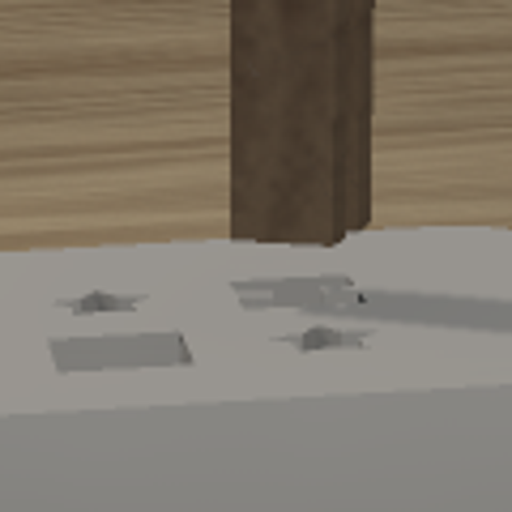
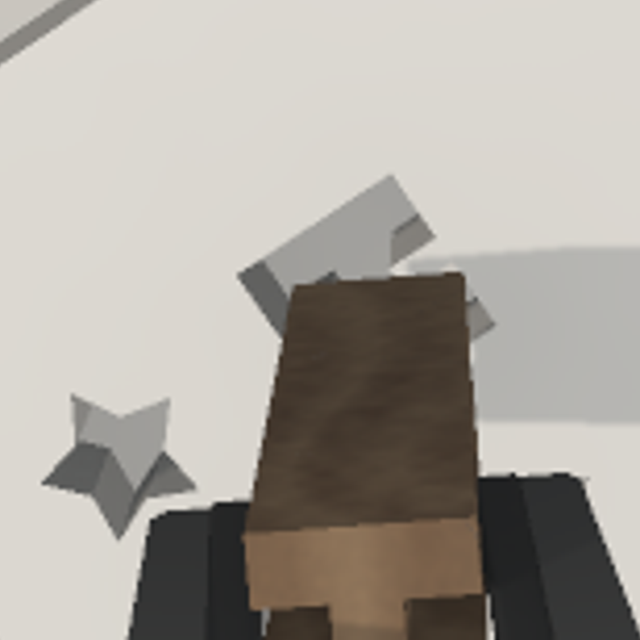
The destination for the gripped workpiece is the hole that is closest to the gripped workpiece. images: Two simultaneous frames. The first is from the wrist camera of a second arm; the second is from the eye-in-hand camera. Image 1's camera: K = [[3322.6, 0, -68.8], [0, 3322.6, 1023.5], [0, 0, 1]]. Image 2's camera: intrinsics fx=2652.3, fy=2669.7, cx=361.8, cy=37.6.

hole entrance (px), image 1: (296, 291)
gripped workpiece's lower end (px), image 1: (300, 232)
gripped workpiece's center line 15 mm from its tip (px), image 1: (301, 77)
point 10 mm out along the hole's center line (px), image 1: (296, 191)
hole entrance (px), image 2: (366, 300)
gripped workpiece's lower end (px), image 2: (385, 361)
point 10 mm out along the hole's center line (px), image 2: (361, 346)
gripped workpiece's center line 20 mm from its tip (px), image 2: (379, 463)
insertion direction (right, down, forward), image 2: [0.03, -0.18, 0.98]
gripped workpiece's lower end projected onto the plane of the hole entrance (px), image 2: (388, 331)
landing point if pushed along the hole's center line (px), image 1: (300, 297)

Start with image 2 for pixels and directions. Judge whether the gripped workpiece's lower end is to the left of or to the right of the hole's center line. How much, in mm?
2 mm right

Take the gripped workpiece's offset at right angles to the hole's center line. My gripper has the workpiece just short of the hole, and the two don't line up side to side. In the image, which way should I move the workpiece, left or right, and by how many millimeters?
Left, 2 mm

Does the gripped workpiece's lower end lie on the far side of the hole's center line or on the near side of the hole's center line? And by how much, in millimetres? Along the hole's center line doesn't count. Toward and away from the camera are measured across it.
2 mm to the far side

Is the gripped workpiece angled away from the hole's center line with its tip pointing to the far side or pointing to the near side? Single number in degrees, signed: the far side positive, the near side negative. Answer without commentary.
1

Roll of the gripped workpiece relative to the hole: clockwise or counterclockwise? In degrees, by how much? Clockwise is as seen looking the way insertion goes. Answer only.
29° clockwise

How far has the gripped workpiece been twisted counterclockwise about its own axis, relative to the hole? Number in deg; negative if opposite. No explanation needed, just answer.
-29

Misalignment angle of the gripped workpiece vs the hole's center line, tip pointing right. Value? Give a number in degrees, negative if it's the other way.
0
